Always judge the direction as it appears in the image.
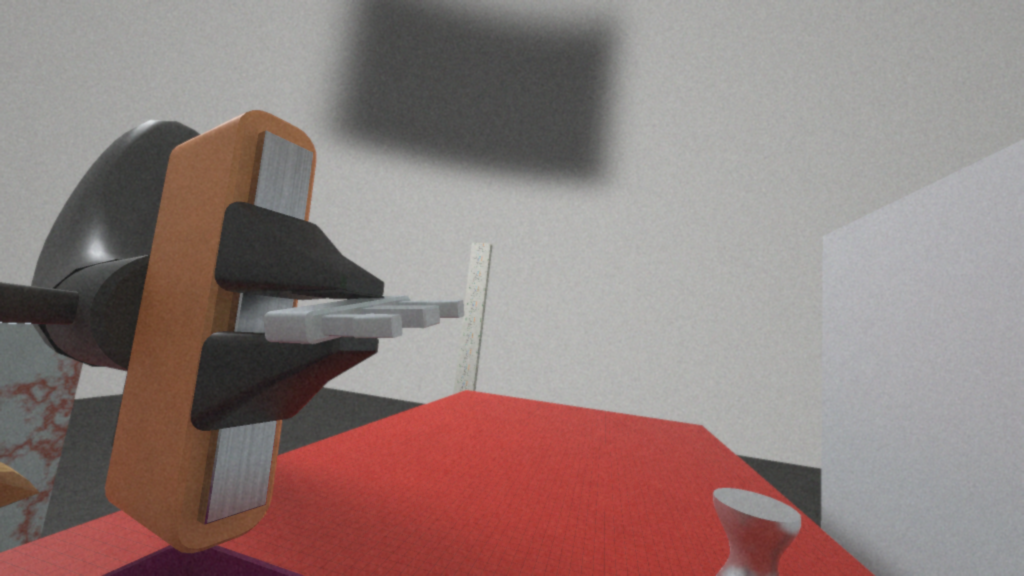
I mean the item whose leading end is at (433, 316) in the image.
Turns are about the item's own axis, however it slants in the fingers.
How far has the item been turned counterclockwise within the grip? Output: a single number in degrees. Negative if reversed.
14
